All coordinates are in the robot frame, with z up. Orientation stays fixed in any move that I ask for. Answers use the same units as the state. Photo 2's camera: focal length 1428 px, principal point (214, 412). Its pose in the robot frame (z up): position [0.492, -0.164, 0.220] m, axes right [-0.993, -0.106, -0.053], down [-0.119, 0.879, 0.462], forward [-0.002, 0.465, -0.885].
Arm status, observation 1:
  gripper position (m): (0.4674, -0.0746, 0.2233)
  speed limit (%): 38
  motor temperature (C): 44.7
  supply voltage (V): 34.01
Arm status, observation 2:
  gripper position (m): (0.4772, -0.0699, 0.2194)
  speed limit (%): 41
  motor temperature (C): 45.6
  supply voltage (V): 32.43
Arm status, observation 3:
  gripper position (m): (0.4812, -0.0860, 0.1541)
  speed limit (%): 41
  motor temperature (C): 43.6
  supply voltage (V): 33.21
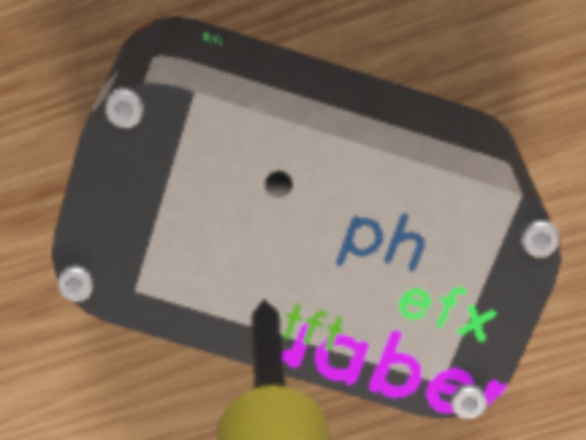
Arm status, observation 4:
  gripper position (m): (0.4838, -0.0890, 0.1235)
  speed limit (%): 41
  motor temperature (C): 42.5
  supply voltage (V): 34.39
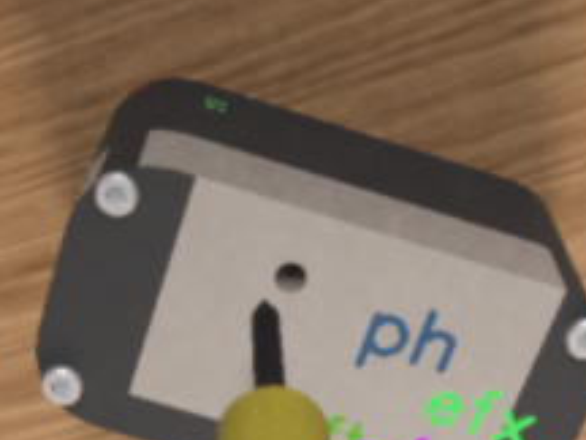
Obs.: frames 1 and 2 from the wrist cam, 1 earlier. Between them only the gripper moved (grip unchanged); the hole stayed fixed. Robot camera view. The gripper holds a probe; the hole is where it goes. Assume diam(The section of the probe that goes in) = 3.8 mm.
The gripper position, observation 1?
(0.4674, -0.0746, 0.2233)
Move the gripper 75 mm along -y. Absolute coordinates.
(0.4838, -0.1640, 0.1235)
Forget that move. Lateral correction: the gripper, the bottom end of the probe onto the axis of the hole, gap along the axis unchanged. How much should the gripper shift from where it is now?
(-0.0035, -0.0006, 0.0000)
